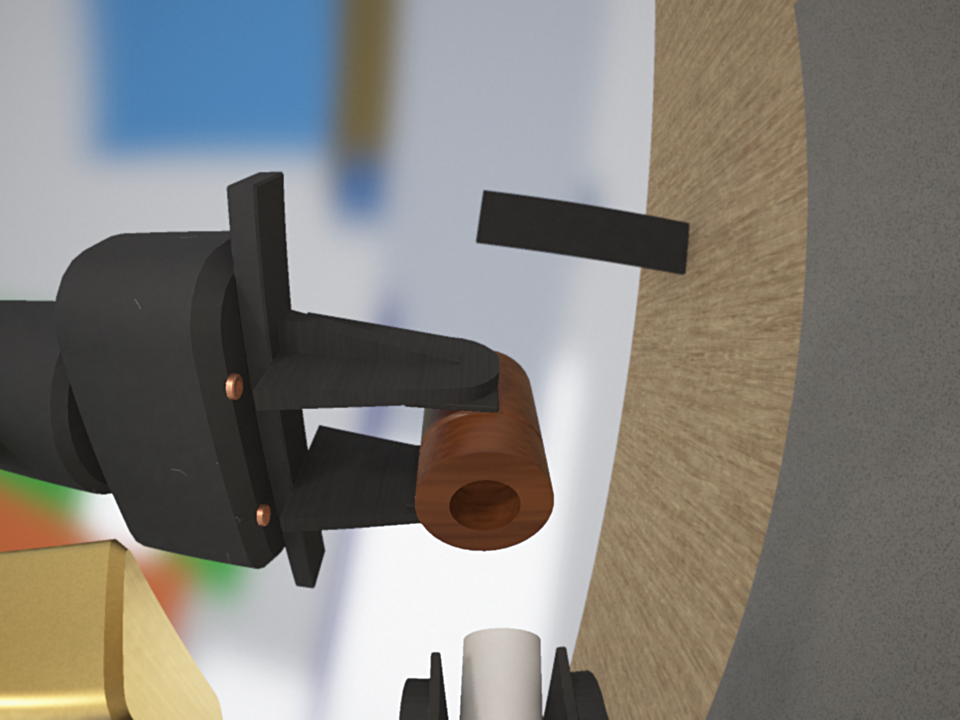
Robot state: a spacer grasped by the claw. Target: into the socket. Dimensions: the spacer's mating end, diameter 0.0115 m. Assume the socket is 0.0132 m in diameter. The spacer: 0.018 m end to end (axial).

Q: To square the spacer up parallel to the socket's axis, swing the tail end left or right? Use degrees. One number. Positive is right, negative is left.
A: 4.0

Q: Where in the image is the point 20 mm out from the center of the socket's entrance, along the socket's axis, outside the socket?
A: [489, 593]

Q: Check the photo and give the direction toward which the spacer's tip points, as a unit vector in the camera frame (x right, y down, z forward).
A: [0.03, -0.63, 0.78]

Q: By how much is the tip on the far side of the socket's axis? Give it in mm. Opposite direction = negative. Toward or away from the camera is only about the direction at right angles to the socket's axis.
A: 1.3

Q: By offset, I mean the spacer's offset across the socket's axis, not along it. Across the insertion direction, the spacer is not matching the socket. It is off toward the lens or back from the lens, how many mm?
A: Back from the lens, 1.3 mm.

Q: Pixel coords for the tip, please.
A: [501, 641]

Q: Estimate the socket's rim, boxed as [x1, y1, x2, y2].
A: [449, 480, 520, 530]

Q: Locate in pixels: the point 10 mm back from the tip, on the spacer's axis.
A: [501, 704]

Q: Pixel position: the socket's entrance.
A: [485, 506]

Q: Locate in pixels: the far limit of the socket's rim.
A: [486, 530]

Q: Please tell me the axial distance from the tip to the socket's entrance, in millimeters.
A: 28.3 mm

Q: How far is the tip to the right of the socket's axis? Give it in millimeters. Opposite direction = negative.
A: 1.4

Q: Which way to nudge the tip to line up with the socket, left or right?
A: left

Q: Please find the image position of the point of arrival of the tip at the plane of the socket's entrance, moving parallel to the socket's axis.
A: [492, 510]

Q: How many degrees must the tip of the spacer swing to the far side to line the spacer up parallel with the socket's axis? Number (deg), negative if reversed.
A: 10.2
